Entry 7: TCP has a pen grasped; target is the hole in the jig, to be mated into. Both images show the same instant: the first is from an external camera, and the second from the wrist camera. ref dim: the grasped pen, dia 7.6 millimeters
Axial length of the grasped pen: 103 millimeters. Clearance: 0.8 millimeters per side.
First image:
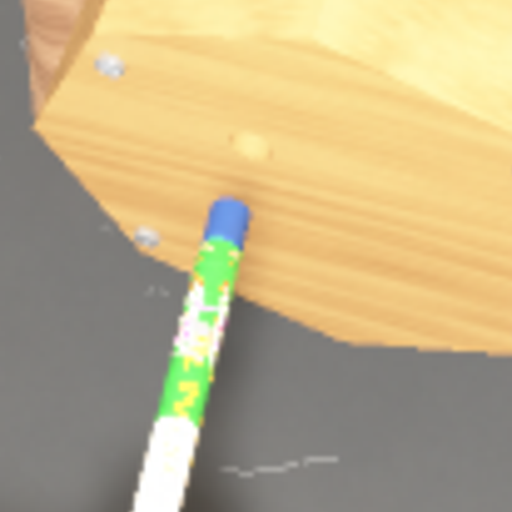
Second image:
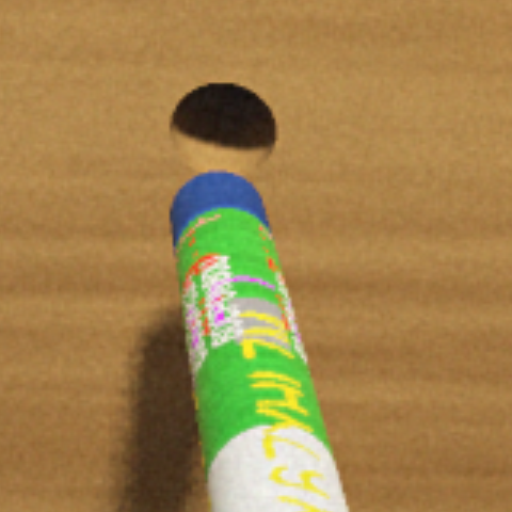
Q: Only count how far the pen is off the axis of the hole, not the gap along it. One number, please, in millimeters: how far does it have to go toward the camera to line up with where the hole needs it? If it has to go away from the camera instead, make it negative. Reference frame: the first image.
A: +0.9 mm
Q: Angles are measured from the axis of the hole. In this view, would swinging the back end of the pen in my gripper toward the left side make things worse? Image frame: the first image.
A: No
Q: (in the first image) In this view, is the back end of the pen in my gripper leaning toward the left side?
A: No
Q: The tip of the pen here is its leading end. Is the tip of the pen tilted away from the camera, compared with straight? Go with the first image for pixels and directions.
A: Yes
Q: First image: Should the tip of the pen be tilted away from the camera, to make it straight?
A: No
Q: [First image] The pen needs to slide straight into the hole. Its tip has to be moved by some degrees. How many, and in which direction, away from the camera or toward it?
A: 12 degrees, toward the camera.
